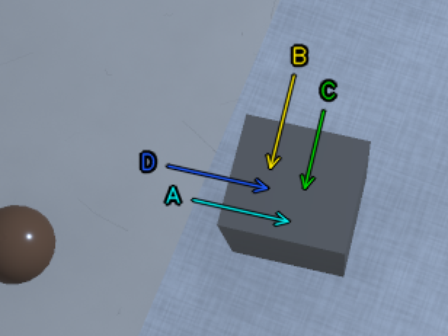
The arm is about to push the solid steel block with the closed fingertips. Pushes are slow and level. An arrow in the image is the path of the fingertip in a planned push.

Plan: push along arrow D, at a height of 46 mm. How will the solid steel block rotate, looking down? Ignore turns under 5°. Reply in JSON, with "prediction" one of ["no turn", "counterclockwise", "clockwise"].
{"prediction": "no turn"}
